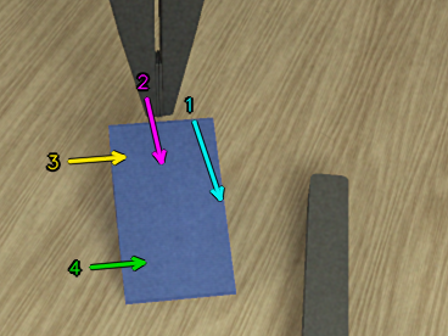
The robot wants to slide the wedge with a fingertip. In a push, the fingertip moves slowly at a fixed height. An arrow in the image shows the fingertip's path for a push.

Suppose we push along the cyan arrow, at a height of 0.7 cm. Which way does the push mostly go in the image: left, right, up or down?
down

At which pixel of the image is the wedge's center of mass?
(168, 200)

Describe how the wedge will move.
It slides, and turns clockwise by about 20° (seen from above).
